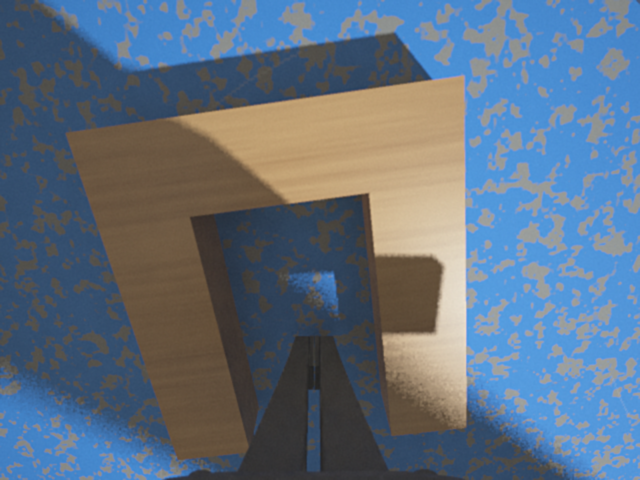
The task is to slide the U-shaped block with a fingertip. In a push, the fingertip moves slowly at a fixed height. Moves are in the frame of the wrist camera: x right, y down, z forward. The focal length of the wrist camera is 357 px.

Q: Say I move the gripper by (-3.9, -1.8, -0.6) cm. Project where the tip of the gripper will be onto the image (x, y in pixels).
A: (195, 296)

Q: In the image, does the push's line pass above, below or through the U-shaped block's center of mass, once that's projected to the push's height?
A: Below it

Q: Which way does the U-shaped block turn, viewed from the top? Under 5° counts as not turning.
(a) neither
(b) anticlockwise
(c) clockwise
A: c
